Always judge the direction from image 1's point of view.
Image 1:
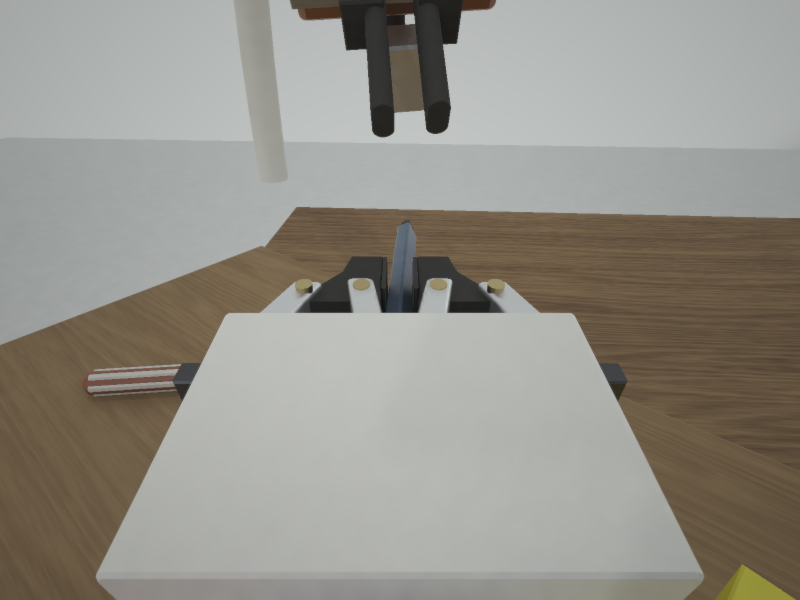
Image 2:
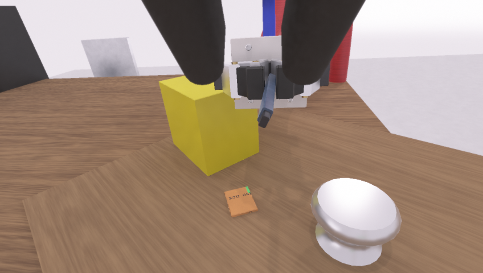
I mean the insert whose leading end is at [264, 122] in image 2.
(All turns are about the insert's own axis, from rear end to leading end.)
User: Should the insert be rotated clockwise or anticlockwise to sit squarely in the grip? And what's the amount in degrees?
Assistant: 25.3° clockwise

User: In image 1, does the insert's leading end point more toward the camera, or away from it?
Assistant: away

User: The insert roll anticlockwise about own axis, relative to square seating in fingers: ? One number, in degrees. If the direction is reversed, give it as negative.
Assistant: 25.3
